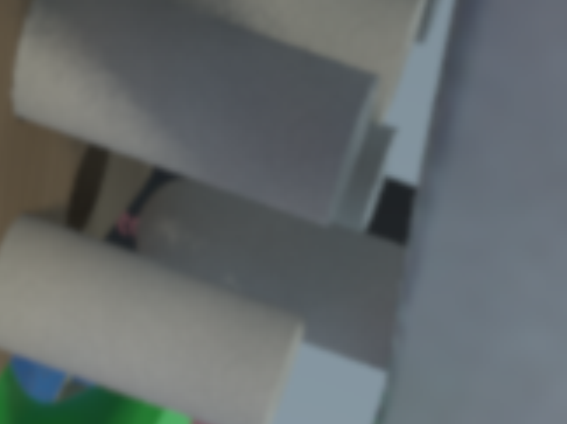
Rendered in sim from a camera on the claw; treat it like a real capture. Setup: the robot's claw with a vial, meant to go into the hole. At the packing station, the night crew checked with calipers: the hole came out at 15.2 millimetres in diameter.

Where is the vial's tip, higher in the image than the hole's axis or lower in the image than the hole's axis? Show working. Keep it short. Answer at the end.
Tip at (139, 219), hole at (88, 182)
Gap along the axis ≈ 7.7 mm
Pushed straight in, it lands at (81, 198)
Its miss has a component of 17.3 px down in the image
Scale that way ≈ 8.5 px/mm
Offset = 17.3 / 8.5 = 2.0 mm
=> Lower
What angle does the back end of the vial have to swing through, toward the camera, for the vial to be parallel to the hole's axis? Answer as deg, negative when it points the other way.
+2
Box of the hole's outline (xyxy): [65, 120, 111, 243]
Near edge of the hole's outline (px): (74, 177)
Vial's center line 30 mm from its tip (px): (372, 302)
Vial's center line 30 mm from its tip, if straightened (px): (372, 302)
